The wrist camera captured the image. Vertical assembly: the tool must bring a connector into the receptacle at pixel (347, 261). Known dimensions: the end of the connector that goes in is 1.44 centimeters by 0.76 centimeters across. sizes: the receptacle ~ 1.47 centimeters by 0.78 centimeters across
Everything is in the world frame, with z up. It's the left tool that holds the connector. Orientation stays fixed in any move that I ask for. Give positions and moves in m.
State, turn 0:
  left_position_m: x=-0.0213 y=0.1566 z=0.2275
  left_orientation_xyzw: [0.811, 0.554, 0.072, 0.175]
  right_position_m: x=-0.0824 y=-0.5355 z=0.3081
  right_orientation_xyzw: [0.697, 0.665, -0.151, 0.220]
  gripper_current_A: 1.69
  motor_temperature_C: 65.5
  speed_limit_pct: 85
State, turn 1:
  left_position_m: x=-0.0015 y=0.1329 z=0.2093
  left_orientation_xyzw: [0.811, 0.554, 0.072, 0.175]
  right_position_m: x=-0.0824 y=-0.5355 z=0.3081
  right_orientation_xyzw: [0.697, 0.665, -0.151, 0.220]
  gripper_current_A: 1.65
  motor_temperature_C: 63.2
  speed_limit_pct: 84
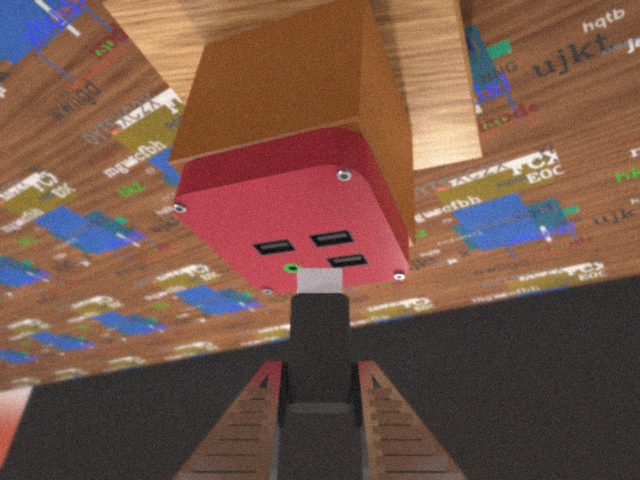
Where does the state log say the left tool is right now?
x=-0.0015 y=0.1329 z=0.2093

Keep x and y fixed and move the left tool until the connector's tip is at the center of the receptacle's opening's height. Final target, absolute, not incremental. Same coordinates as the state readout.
x=-0.0015 y=0.1329 z=0.1885

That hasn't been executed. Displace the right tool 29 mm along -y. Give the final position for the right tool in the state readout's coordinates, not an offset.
x=-0.0824 y=-0.5645 z=0.3081
